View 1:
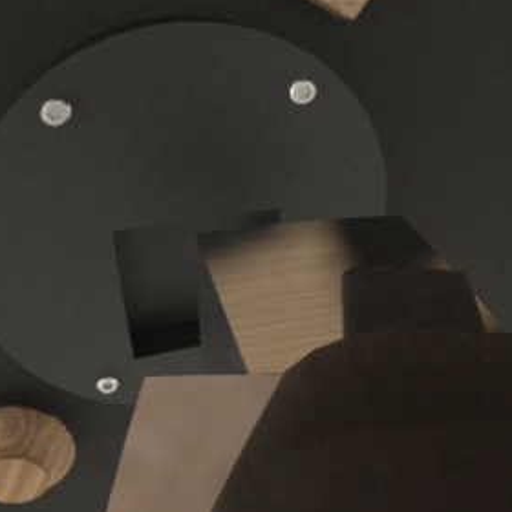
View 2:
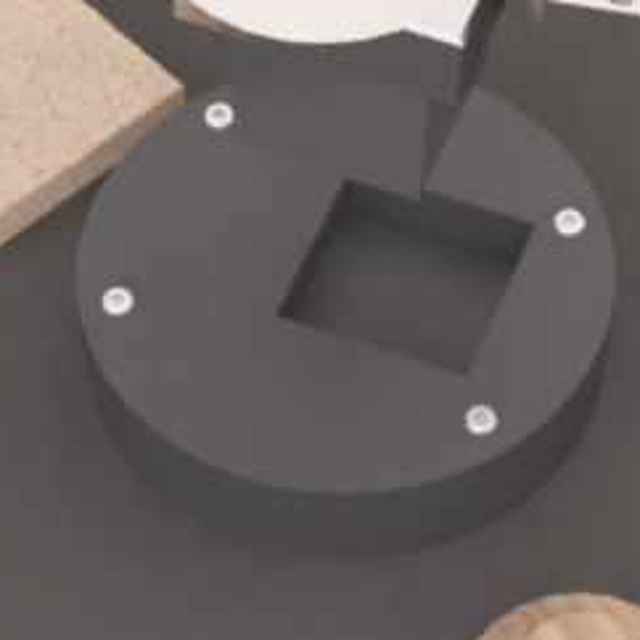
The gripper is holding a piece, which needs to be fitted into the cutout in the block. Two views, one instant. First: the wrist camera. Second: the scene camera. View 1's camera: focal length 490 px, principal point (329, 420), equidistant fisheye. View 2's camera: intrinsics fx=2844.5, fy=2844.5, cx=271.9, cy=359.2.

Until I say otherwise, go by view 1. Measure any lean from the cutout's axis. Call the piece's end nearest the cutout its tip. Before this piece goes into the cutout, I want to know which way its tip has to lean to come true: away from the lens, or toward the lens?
Away from the lens

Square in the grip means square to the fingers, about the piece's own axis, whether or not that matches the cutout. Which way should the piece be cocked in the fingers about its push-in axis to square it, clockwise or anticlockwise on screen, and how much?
anticlockwise, 7.3°

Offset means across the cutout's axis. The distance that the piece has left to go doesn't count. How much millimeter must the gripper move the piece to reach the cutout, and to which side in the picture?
17 mm to the left

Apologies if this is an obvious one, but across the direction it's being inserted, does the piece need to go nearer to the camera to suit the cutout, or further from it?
further
